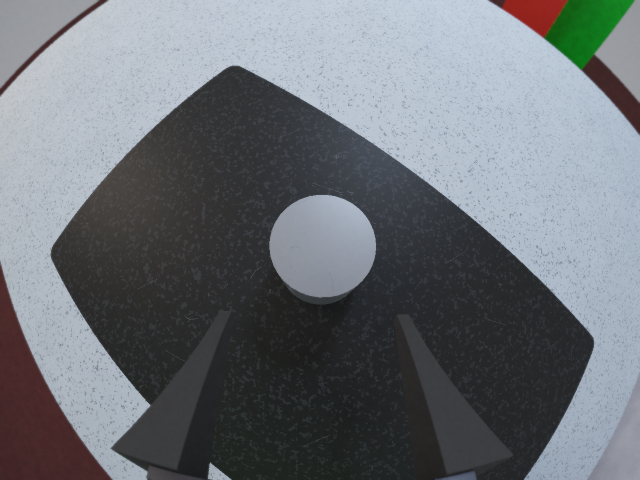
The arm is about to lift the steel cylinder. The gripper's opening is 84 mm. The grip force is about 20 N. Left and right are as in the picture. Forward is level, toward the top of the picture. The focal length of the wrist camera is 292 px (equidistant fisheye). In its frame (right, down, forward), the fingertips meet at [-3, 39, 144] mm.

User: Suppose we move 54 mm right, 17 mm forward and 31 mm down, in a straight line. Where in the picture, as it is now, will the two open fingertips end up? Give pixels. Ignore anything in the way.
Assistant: [333, 291] and [457, 290]

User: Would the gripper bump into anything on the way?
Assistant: Yes

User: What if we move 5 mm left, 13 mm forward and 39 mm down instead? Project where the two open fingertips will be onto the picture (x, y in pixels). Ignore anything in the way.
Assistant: [241, 296] and [370, 299]

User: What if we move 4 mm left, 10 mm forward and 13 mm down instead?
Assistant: [233, 298] and [381, 301]

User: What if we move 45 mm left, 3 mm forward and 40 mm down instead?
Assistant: [186, 309] and [309, 316]

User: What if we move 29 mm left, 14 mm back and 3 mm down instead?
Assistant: [184, 336] and [338, 345]

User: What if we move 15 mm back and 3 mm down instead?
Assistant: [233, 342] and [394, 345]

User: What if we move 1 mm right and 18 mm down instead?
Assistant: [242, 315] and [388, 318]

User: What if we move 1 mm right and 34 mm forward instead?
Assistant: [238, 251] and [394, 254]

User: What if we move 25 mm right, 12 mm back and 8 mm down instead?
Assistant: [282, 339] and [433, 337]
